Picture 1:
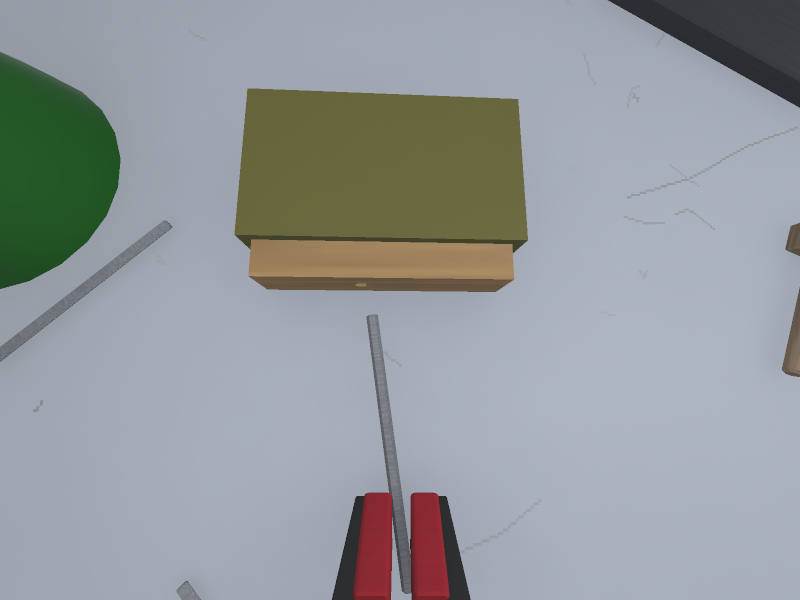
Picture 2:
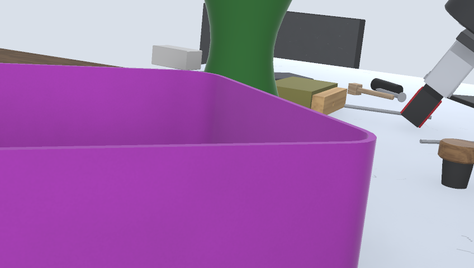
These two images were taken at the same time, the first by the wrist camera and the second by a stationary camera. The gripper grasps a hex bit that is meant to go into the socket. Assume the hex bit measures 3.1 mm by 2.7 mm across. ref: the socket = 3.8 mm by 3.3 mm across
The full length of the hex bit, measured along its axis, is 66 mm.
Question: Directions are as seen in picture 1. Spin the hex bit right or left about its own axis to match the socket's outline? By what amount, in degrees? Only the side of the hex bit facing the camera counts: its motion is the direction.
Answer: Unclear from this view: somewhere between 28 degrees left and 12 degrees right. A closer look or another angle would help.

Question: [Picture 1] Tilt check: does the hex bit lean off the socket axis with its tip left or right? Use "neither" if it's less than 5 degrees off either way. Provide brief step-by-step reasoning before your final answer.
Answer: Tip at (372, 315)
50 mm back along its center line: (398, 517)
If it were straight, that would be at (369, 519)
The difference has a component of 29.5 px right
At about 4.12 px/mm, that's 29.5 / 4.12 = 7.2 mm
Its tail end leans asin(7.2 / 50) = 8° that way, so its tip points left
So: left
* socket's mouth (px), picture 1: (362, 285)
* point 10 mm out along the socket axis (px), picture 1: (361, 321)
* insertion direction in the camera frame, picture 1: [0.00, -0.98, 0.19]
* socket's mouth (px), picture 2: (333, 103)
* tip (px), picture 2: (344, 105)
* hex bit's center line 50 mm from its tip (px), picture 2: (409, 114)
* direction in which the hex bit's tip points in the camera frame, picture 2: [-0.96, -0.15, 0.25]
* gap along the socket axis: 8.2 mm
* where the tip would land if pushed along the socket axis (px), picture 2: (334, 104)
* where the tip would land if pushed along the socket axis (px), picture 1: (372, 285)

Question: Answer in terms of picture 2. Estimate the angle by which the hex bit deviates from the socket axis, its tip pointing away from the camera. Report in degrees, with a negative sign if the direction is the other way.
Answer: -8

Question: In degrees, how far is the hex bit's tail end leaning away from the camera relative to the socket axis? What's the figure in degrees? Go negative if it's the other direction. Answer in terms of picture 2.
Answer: 8
